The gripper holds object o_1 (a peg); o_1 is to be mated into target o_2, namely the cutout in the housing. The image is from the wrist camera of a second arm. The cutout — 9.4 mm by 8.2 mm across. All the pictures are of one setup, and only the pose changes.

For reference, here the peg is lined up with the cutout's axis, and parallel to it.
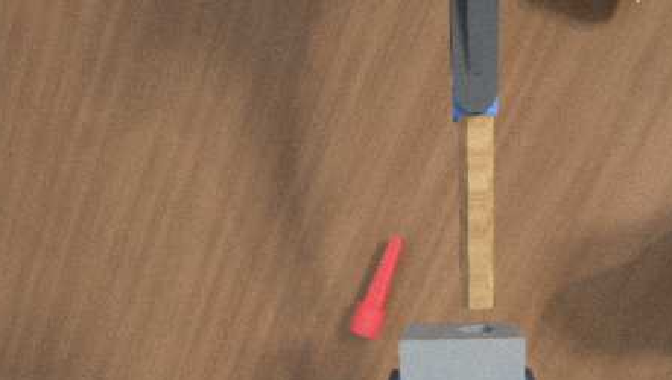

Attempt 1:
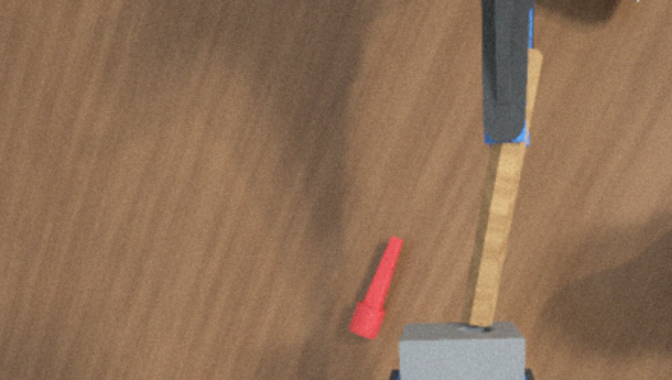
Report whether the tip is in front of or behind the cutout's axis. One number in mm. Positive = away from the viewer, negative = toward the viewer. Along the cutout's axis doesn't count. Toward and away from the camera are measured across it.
3.9
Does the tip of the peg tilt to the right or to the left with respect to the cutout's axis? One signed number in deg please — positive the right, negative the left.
-10.4
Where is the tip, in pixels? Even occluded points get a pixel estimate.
(476, 322)
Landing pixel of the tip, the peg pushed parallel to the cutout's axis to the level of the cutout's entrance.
(476, 326)

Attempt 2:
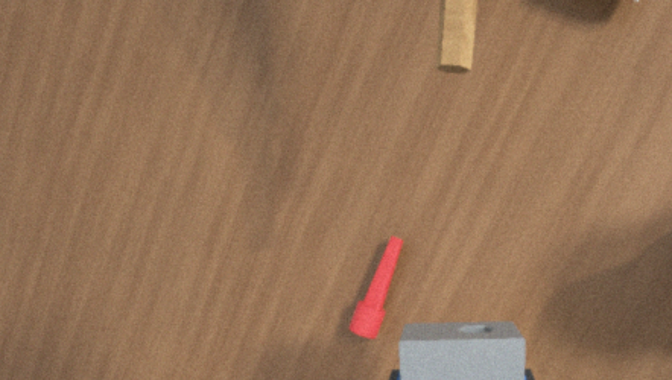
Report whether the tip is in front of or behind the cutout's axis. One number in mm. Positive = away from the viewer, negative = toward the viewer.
0.6
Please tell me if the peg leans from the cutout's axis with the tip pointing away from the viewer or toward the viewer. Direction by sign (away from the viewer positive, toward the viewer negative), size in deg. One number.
0.5
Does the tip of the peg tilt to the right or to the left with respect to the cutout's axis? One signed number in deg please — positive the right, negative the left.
-6.1
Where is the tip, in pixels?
(453, 69)
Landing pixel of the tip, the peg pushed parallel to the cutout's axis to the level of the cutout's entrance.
(456, 328)

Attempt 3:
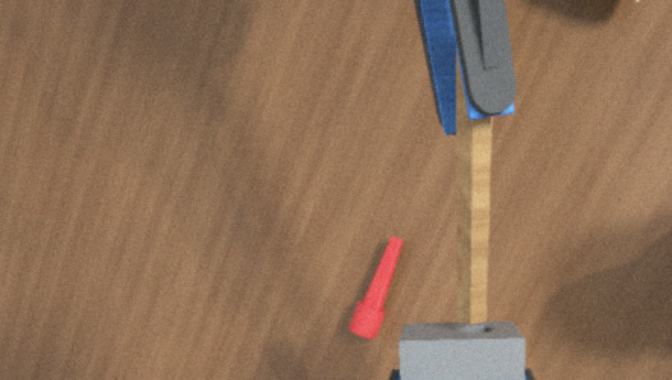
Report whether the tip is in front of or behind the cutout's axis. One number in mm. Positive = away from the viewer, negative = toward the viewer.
-1.5
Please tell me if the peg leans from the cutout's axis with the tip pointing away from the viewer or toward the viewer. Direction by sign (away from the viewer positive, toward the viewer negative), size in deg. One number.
14.9
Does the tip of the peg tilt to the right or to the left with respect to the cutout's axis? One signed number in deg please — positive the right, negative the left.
-1.0
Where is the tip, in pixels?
(472, 317)
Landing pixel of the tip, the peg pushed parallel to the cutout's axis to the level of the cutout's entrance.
(472, 330)
